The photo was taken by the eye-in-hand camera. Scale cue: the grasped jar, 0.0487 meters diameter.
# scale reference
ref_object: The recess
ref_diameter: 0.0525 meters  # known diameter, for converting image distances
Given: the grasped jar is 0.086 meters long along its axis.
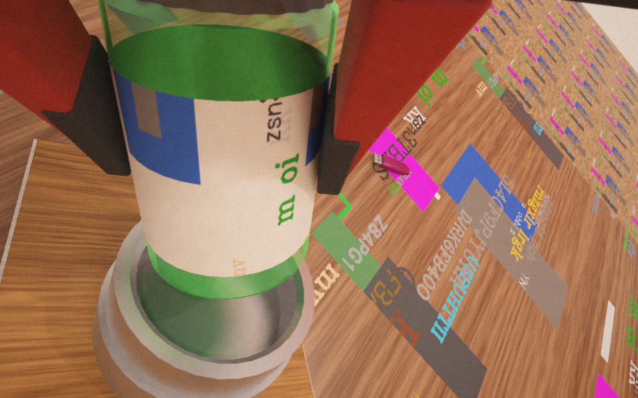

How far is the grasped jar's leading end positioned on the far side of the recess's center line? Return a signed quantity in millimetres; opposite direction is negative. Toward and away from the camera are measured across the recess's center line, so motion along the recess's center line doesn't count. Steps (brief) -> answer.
Leading end at [231, 241], recess at [225, 276]
Gap along the axis ≈ 9.4 mm
Pushed straight in, it lands at [222, 257]
Its miss has a component of 14.7 px farther from the camera
Scale that way ≈ 2.52 px/mm
Offset = 14.7 / 2.52 = 5.8 mm
Answer: +5.8
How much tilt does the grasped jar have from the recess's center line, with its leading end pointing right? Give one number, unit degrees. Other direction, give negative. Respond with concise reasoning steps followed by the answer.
Leading end at [231, 241]
50 mm back along its center line: [227, 93]
If it were straight, that would be at [297, 122]
The difference has a component of 76.8 px left
At about 4.21 px/mm, that's 76.8 / 4.21 = 18.2 mm
Its rear end leans asin(18.2 / 50) = 21° that way, so its leading end points right
Answer: +21
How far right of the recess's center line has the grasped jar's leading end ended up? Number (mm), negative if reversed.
-3.8
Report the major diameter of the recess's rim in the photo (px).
165
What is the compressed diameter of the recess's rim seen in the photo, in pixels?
138
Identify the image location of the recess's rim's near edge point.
[186, 346]
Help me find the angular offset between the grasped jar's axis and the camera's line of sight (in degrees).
46
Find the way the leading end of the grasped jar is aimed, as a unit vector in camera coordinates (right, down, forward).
[-0.11, 0.79, 0.61]
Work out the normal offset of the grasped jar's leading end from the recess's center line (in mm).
6.9
